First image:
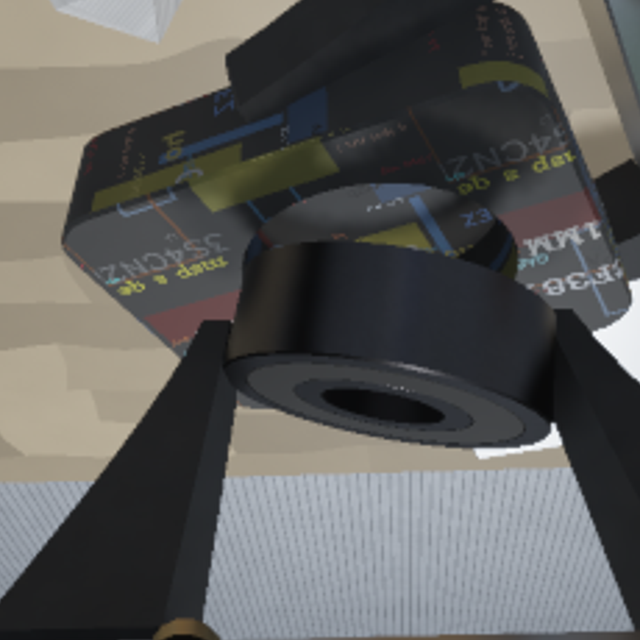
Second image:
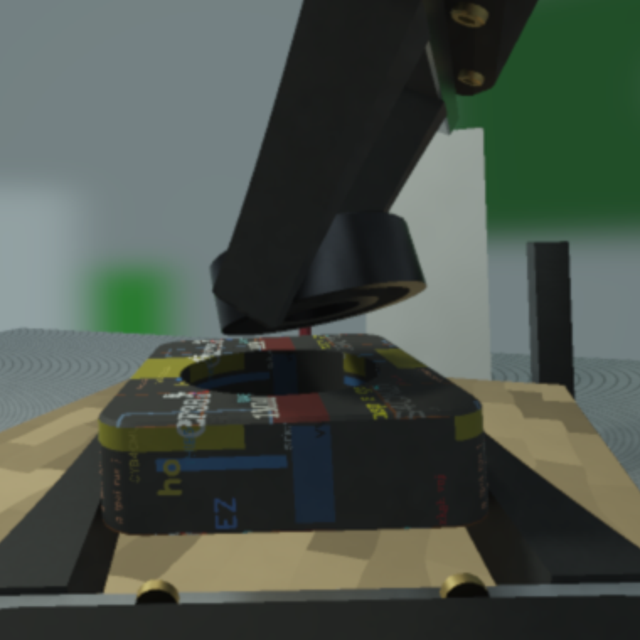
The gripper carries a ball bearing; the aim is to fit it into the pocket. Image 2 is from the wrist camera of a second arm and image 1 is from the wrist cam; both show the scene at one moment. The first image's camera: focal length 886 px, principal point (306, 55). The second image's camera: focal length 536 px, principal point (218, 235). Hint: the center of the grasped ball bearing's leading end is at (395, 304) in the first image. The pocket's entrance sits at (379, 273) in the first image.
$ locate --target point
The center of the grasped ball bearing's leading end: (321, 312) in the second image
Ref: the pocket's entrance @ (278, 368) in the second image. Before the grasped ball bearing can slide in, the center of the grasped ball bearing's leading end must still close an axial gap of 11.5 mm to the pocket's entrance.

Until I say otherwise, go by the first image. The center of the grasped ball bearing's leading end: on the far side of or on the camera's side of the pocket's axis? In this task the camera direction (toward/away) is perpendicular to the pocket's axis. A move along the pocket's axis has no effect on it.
camera's side
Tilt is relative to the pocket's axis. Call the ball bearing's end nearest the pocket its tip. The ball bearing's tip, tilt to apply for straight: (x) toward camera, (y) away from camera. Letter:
y
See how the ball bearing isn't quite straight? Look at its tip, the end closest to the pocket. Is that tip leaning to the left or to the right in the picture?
Right
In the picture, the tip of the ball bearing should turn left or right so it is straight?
left
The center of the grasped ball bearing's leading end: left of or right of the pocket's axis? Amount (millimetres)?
right, 2 mm
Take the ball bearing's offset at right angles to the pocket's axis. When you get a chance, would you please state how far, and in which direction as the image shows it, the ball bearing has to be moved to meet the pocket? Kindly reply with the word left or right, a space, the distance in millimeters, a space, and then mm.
left 2 mm
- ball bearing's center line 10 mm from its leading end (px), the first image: (385, 384)
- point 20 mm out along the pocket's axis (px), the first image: (390, 406)
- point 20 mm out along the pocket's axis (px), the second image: (273, 268)
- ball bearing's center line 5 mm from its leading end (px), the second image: (315, 286)
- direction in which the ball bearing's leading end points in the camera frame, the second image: [0.19, 0.93, -0.31]
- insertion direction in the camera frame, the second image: [0.05, 1.00, -0.02]
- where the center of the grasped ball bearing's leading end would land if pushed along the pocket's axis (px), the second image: (325, 372)
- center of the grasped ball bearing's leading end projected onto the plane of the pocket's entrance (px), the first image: (389, 230)
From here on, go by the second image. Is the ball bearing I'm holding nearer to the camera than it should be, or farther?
It's nearer than it should be.
